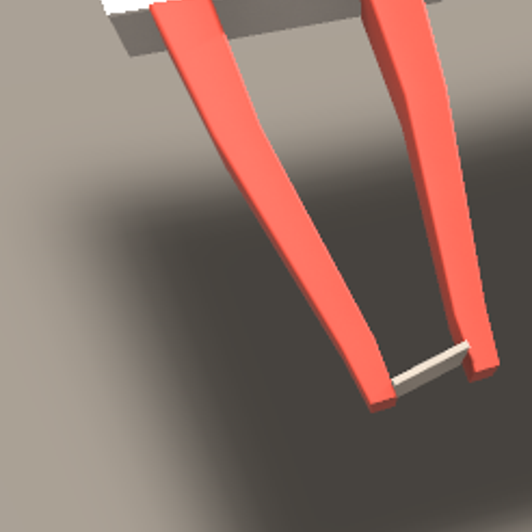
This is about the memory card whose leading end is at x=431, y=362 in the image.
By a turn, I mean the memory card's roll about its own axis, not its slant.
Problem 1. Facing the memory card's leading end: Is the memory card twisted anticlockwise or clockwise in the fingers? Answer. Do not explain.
Anticlockwise
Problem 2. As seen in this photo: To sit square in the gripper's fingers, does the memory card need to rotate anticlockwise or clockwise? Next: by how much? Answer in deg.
10.2° clockwise
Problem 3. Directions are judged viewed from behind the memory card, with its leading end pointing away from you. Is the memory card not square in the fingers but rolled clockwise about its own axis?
Yes
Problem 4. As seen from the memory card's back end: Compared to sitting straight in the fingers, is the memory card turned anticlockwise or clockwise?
Clockwise
